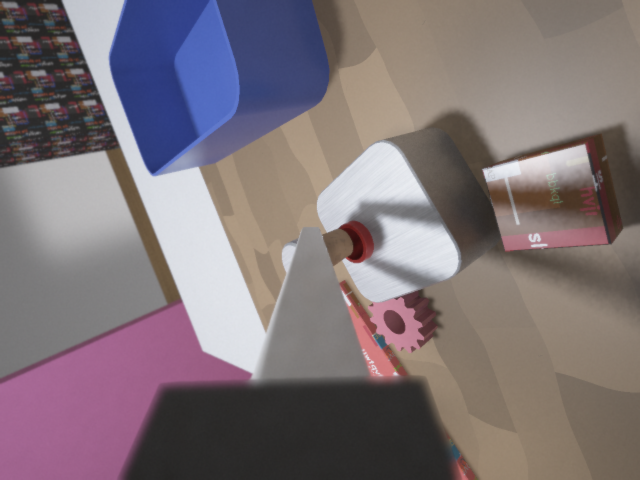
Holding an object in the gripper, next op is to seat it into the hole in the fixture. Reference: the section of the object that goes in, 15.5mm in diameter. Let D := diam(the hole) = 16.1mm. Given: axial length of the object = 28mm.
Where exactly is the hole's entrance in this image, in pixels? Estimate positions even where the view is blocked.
[350, 244]

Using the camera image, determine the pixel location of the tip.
[341, 242]

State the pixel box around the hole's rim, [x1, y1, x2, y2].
[338, 227, 363, 260]

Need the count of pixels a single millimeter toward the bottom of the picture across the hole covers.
2.1

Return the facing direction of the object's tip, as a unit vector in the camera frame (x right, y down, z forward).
[0.72, -0.36, 0.59]

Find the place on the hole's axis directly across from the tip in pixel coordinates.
[347, 245]

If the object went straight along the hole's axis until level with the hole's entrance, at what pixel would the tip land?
[345, 241]

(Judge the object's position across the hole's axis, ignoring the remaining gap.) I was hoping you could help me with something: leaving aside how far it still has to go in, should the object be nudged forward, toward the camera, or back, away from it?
forward

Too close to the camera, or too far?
Too far.

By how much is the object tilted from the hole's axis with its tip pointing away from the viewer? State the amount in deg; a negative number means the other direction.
0.2

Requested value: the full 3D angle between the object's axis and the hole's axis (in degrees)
2.3
